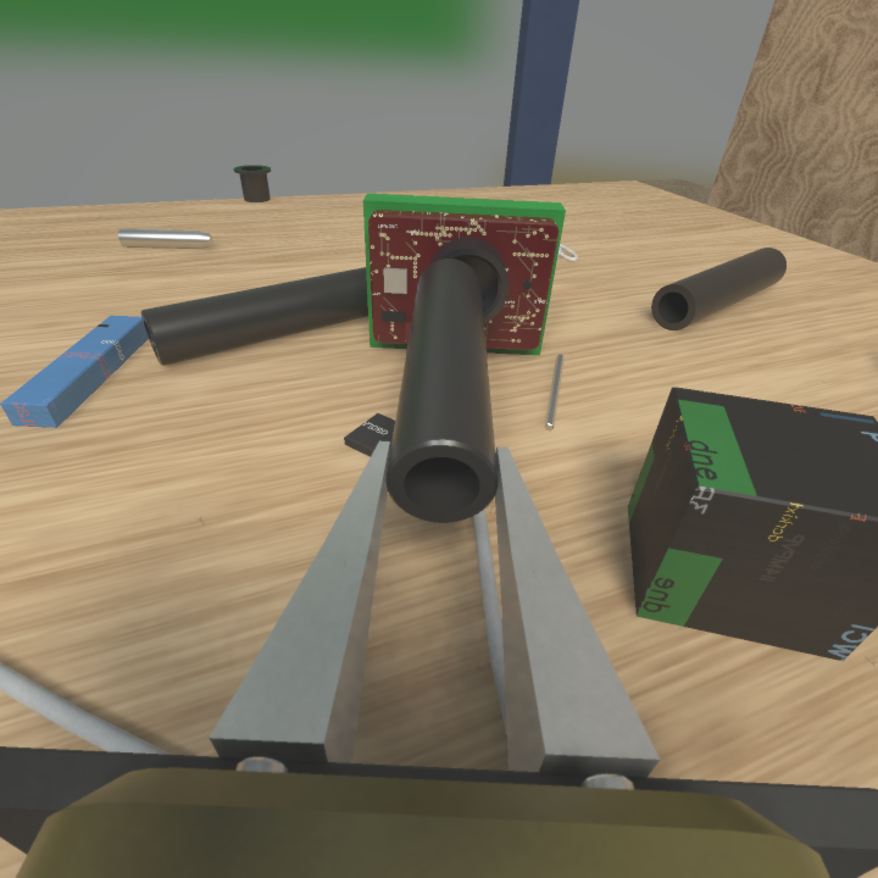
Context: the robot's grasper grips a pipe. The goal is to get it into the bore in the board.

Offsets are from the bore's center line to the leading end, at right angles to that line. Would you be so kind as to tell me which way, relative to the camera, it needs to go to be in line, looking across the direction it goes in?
Away from the camera
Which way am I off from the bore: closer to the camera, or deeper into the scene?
Closer to the camera.
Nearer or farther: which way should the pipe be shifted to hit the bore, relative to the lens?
Farther
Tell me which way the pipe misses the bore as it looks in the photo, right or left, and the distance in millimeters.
Left, 7.6 millimeters
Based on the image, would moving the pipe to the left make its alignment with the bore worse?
Yes
